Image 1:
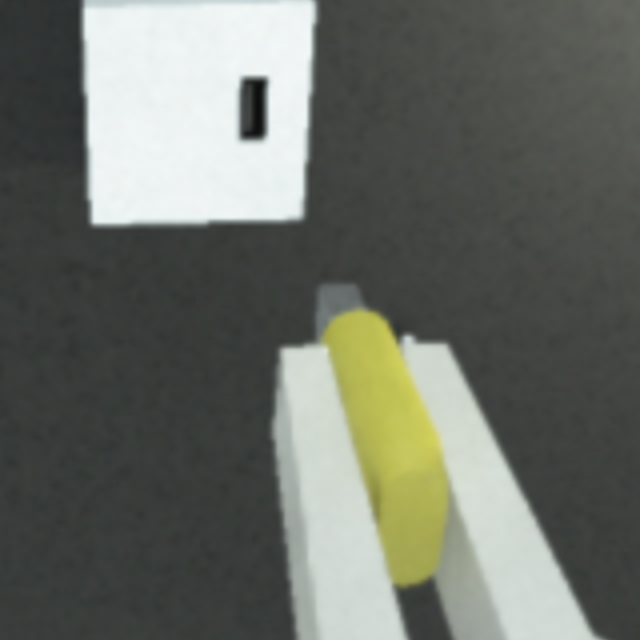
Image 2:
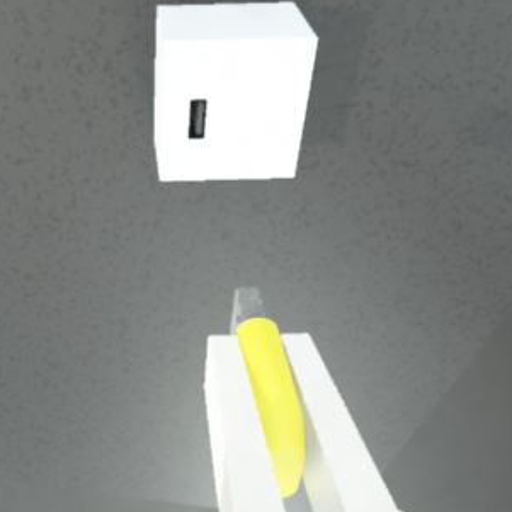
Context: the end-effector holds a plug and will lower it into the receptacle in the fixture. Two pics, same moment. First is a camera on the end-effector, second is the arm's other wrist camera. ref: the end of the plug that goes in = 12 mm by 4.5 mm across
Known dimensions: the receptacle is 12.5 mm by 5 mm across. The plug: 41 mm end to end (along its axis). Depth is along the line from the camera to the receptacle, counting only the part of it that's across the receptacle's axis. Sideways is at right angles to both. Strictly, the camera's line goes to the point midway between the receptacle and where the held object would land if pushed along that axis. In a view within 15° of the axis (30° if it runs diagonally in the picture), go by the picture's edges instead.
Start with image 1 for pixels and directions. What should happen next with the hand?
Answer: It's lined up and straight, so guide it straight in.

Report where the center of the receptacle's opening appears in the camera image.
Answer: [253, 109]

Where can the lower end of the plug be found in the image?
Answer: [333, 326]

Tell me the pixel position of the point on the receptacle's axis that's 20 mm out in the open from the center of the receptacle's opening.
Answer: [265, 143]

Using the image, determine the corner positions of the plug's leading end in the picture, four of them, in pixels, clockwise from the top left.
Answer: [318, 283], [355, 282], [348, 367], [312, 368]

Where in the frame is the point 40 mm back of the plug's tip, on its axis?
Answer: [408, 521]

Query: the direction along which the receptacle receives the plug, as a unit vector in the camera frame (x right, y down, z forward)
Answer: [-0.01, -0.49, 0.87]

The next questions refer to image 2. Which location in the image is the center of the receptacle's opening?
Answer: [197, 119]

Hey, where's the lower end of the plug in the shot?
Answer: [243, 310]

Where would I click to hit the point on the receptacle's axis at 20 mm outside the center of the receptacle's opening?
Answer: [205, 150]

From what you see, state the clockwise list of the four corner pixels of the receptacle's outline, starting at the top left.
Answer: [190, 99], [207, 99], [204, 138], [187, 139]

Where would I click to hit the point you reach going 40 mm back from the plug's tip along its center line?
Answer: [280, 467]

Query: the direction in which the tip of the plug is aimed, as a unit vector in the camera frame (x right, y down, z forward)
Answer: [-0.01, -0.67, 0.74]

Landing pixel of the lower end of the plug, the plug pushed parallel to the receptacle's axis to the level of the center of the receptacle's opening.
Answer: [197, 119]

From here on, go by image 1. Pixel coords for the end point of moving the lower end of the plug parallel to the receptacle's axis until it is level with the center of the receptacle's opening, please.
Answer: [253, 109]
